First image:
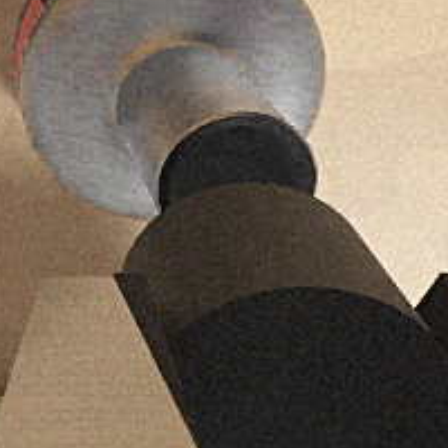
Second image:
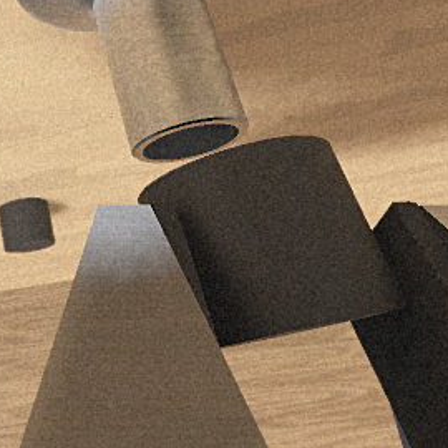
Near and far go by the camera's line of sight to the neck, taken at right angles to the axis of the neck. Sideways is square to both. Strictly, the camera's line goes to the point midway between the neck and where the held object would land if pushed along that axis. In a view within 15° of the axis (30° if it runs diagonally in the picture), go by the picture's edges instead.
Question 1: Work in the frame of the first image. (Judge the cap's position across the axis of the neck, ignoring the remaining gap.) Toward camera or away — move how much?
4.8 mm toward the camera.

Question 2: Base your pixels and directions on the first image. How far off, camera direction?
4.8 mm too far from the camera.

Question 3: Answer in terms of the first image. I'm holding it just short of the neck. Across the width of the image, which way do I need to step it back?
To the right.

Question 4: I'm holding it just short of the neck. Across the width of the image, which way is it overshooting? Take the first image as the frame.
To the left.

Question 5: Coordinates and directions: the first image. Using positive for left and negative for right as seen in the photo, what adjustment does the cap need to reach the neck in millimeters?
-3.6 mm

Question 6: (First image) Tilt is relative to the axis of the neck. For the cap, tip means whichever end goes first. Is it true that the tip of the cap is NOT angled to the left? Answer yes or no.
yes

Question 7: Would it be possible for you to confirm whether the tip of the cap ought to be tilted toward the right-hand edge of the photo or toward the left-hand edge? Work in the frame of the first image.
It ought to be tilted toward the left-hand edge.

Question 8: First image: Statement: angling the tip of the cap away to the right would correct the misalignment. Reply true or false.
false
